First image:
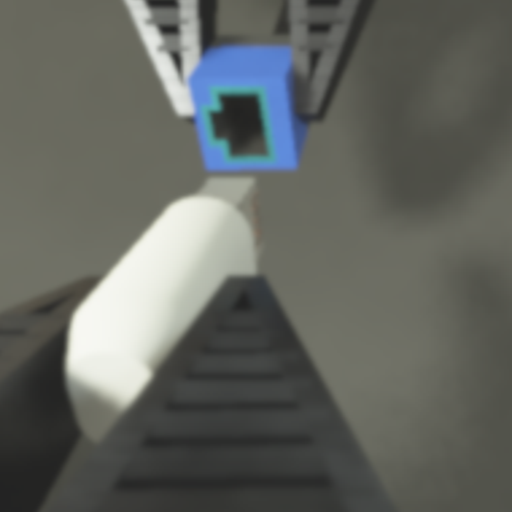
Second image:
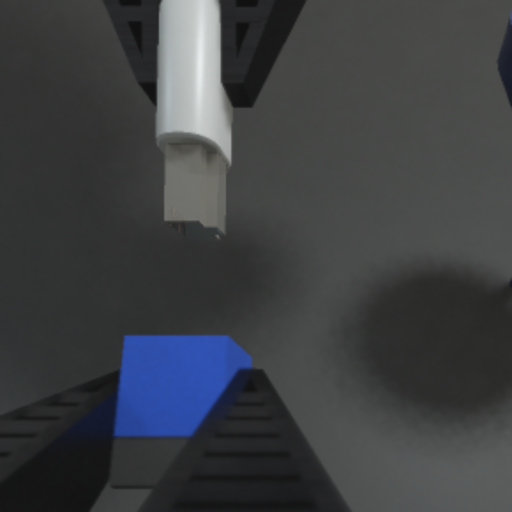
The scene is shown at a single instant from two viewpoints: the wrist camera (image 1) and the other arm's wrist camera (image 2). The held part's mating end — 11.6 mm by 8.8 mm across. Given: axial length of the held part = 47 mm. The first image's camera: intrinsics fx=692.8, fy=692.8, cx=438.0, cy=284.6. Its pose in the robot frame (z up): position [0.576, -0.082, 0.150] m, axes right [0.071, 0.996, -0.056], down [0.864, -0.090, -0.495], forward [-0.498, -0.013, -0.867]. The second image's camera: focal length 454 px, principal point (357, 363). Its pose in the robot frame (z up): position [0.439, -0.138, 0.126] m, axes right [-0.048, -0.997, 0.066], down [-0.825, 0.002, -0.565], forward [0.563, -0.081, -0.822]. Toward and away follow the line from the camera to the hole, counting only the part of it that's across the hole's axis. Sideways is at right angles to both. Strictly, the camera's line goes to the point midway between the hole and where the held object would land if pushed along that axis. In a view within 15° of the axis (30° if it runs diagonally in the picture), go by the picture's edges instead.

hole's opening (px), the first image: (244, 125)
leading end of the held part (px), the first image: (238, 213)
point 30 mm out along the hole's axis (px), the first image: (202, 213)
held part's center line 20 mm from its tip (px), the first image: (200, 272)
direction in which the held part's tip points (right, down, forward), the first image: [-0.02, -0.47, 0.88]
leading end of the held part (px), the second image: (193, 232)
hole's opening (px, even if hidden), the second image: (194, 347)
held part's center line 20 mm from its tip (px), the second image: (195, 133)
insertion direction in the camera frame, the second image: [0.00, 0.98, -0.20]
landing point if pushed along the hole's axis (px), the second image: (184, 352)
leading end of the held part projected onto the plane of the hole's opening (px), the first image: (265, 143)

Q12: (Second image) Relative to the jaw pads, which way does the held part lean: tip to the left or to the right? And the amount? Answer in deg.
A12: 0°

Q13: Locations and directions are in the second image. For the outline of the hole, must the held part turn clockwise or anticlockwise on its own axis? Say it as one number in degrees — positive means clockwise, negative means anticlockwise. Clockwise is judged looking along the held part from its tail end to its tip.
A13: -1

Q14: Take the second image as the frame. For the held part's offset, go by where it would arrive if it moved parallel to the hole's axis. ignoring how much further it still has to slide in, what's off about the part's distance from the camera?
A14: it's too far

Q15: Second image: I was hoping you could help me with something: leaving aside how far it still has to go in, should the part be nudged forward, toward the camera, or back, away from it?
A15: forward

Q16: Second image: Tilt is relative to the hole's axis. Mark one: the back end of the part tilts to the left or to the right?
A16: left

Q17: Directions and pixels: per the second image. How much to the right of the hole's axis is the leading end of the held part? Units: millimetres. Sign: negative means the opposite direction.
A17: -1.8

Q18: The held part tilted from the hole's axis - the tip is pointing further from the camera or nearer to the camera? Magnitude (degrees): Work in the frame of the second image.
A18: 9° further

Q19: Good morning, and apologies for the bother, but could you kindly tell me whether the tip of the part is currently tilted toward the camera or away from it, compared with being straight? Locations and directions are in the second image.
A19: Away

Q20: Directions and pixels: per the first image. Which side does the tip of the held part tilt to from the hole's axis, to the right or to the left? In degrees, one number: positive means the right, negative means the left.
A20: 5

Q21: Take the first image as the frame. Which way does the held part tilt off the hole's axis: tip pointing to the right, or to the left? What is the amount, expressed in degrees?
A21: 5° right
